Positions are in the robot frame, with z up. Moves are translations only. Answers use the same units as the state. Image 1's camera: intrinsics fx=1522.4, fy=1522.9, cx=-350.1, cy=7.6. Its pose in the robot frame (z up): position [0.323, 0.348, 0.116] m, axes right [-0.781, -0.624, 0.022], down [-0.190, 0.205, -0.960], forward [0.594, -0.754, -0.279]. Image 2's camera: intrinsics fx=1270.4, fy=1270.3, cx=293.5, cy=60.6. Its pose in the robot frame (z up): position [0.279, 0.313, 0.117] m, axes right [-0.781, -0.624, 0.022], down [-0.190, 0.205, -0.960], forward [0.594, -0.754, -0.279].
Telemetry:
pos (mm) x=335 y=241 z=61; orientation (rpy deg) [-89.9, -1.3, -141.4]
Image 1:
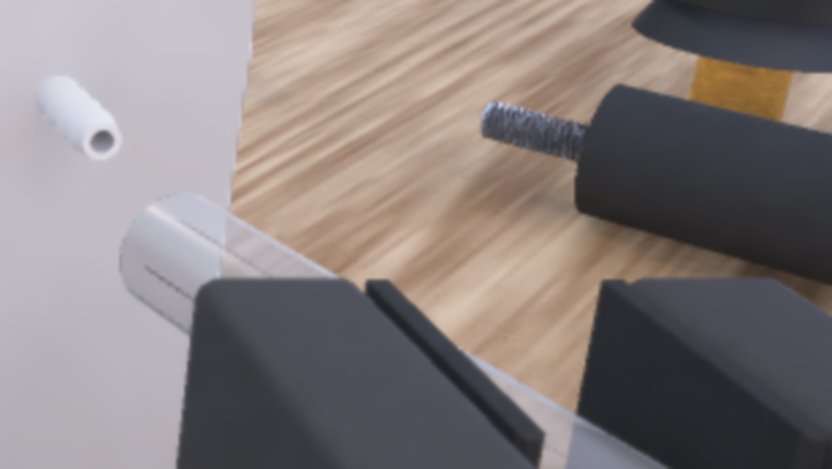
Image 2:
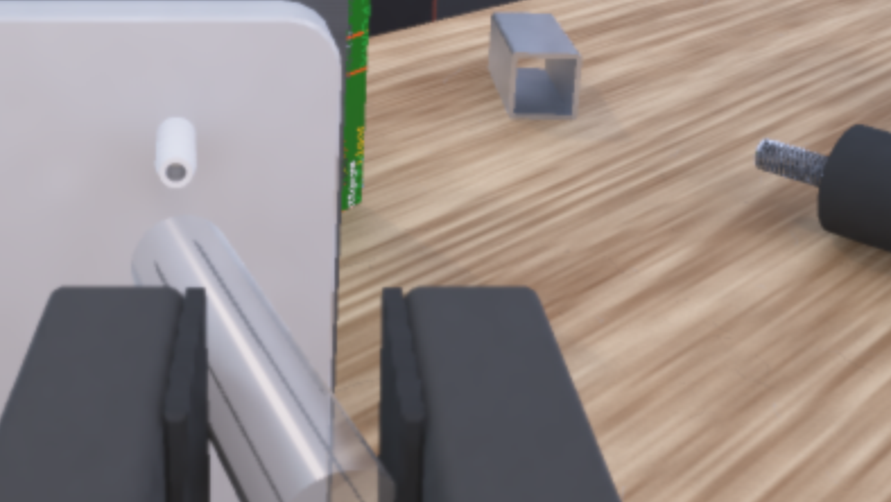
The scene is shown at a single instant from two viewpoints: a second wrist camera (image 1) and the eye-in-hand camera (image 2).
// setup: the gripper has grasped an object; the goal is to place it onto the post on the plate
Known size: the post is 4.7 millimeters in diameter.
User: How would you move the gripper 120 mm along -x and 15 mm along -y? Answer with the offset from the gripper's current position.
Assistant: x=-120 y=-15 z=0
